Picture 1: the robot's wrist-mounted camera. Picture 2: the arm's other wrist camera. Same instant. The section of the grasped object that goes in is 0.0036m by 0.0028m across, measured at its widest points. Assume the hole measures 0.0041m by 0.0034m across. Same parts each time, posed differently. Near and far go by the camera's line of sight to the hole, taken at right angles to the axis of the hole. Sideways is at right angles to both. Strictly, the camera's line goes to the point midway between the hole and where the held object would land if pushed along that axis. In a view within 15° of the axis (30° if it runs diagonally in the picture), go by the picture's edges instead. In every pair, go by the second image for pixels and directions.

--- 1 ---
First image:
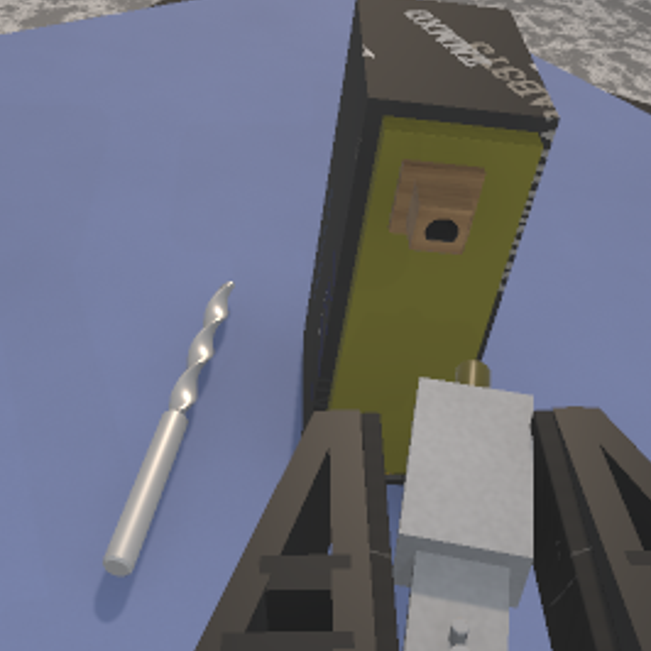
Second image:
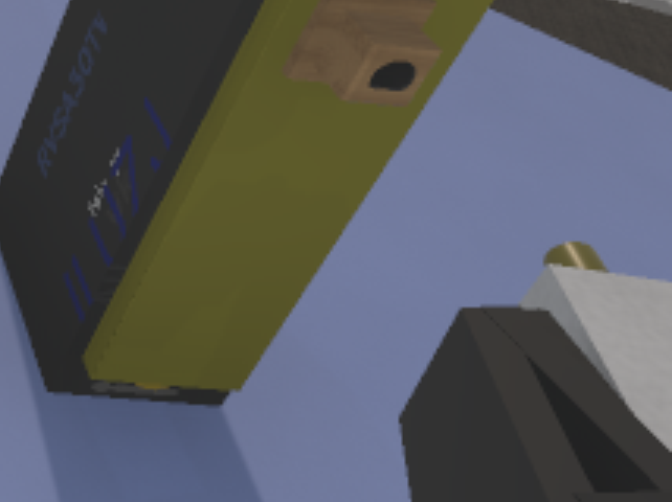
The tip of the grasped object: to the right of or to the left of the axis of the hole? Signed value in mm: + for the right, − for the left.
+1.1
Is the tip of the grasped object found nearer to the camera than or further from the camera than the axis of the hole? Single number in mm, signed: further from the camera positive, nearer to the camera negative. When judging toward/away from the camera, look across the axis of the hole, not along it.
-0.9
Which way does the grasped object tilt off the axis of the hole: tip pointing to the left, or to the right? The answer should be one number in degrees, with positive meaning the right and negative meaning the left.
+8.7
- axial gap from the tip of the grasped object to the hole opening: 26.8 mm

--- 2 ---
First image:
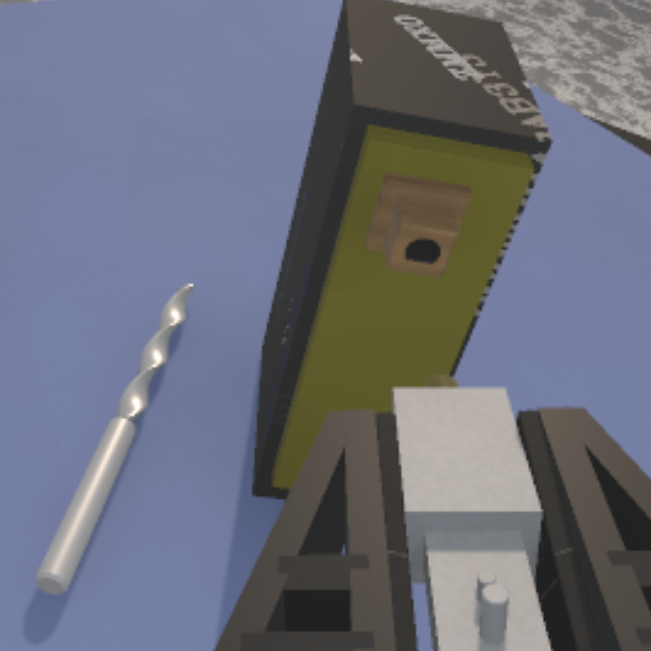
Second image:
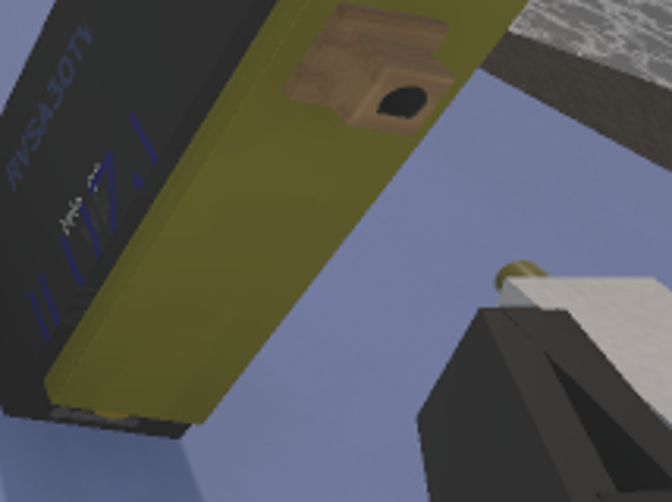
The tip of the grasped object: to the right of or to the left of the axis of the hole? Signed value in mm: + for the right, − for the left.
-1.9
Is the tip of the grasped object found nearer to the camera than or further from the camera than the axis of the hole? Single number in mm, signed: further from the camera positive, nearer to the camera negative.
+2.2
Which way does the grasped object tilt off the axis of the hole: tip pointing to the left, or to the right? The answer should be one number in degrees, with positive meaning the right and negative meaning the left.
-7.5
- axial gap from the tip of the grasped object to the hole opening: 19.9 mm

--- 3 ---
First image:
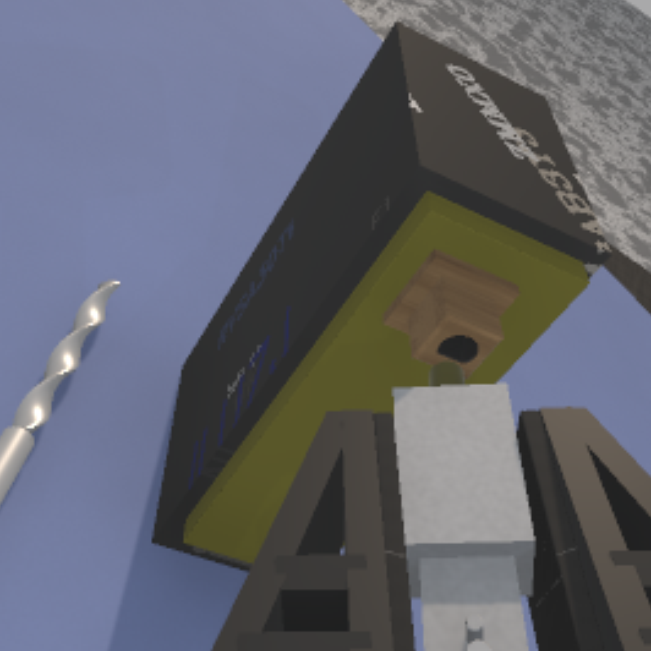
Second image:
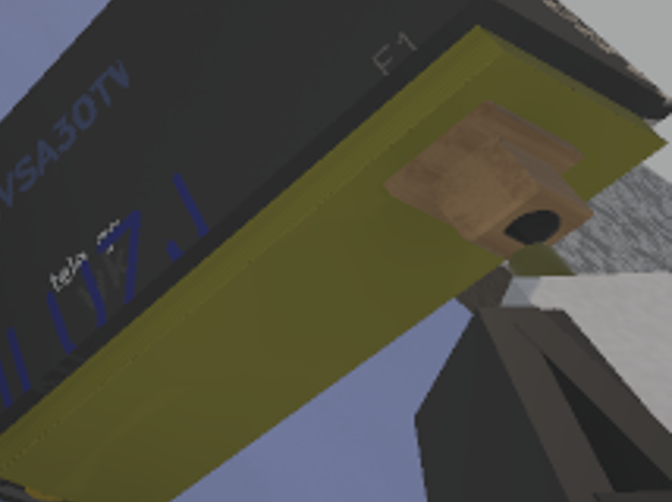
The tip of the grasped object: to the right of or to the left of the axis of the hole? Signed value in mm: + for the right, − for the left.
-1.4
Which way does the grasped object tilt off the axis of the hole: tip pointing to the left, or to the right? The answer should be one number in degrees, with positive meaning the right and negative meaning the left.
+0.8
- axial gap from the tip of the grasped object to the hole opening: 2.9 mm
